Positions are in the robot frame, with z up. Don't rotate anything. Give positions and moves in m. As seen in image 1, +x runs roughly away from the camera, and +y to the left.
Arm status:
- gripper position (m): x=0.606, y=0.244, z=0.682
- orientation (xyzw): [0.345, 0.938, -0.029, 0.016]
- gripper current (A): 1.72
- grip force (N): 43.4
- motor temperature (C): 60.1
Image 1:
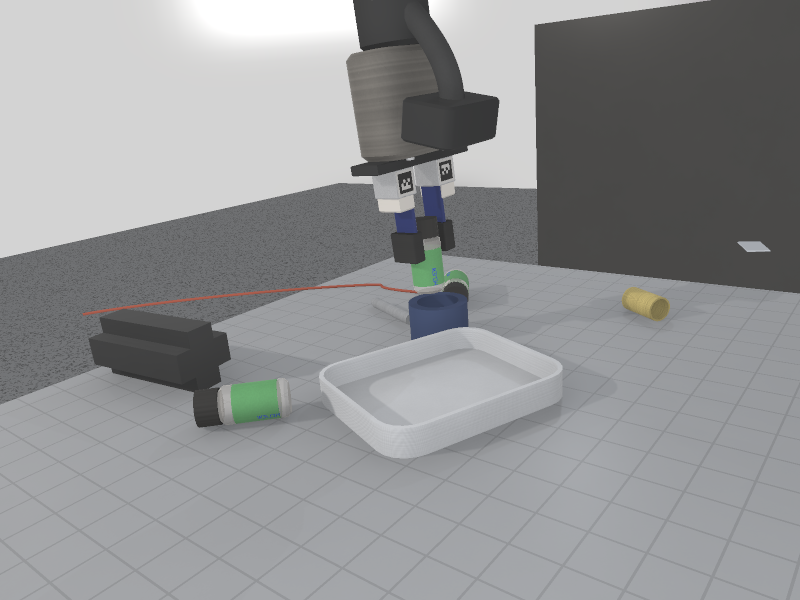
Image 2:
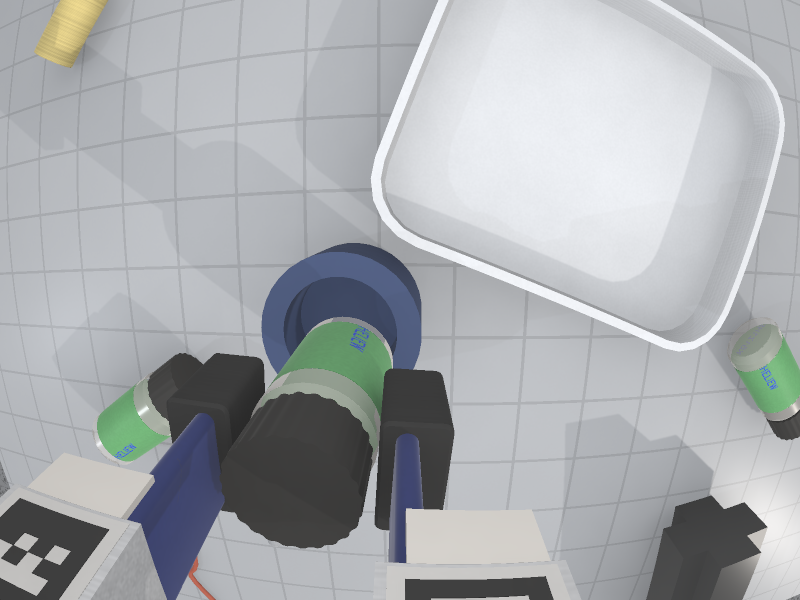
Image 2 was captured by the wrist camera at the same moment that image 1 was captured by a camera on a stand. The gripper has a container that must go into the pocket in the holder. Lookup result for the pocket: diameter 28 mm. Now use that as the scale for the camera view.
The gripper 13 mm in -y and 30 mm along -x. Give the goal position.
x=0.576, y=0.231, z=0.682
